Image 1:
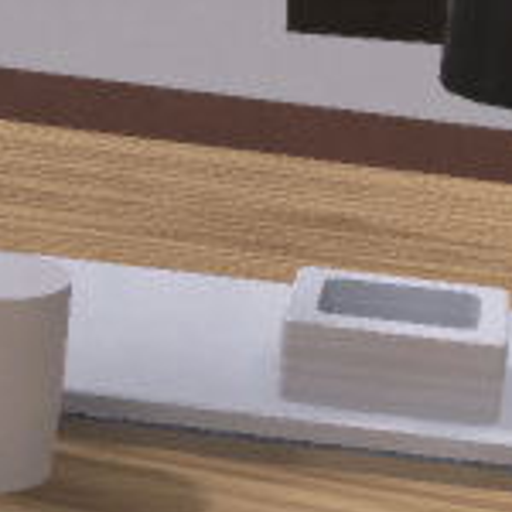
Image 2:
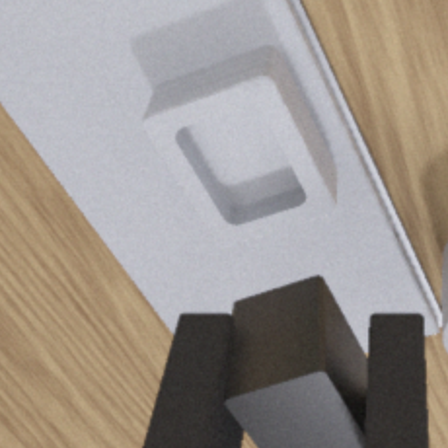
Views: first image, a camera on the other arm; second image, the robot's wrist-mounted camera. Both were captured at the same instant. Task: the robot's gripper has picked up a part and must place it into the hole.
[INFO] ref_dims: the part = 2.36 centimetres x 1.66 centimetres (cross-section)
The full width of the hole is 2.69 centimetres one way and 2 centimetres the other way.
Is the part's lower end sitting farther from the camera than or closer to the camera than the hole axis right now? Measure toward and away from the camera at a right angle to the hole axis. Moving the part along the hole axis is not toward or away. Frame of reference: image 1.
closer
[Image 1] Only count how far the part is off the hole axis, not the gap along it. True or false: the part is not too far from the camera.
True
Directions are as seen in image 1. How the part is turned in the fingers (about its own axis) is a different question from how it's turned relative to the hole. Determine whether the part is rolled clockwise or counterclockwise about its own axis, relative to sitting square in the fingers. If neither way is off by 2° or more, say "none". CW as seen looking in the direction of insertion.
counterclockwise
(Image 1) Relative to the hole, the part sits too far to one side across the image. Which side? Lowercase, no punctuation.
left
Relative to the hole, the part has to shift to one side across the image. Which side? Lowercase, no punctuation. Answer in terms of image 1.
right
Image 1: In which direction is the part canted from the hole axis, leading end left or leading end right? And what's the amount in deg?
right, 2°
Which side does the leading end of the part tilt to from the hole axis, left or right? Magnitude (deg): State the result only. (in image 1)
right, 2°
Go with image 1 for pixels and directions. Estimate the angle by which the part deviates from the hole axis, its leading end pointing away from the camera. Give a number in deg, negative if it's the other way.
3
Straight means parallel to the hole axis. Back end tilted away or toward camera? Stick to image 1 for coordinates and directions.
toward
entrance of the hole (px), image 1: (400, 302)
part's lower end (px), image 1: (369, 26)
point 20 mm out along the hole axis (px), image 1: (413, 185)
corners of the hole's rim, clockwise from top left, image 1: (325, 276), (481, 294), (479, 331), (314, 311)
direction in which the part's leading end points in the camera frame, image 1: [-0.06, 0.90, 0.43]
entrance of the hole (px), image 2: (242, 168)
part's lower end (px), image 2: (303, 333)
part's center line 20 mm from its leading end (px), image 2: (303, 422)
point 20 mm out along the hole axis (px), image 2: (231, 225)
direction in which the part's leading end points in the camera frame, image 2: [-0.08, -0.65, 0.75]
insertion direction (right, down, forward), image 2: [-0.02, -0.64, 0.76]
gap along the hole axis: 47 mm
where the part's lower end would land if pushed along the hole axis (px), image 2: (314, 182)
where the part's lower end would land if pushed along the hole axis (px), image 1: (340, 321)
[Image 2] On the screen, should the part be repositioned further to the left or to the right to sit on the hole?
It should be repositioned further to the left.
